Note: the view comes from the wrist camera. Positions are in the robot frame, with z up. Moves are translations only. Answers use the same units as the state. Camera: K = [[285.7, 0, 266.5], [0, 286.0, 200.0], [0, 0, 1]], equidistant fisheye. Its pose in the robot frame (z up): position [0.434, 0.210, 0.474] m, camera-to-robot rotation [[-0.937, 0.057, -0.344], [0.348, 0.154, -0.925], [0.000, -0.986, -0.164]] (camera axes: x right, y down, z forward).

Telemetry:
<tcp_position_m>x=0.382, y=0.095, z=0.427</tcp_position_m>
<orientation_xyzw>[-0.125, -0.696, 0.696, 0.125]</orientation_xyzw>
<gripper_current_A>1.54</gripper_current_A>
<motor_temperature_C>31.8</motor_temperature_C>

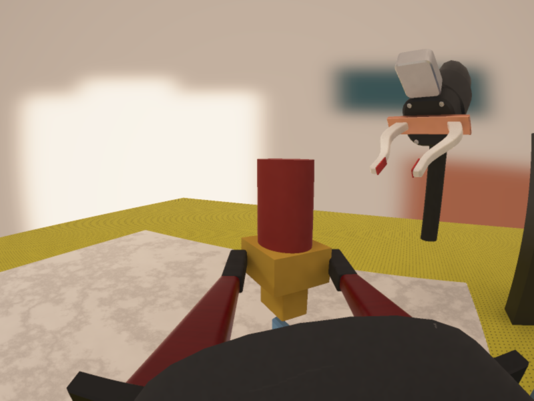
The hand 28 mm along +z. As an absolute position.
x=0.382, y=0.095, z=0.455
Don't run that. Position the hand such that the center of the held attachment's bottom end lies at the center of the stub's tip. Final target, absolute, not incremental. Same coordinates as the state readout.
x=0.382, y=0.095, z=0.419
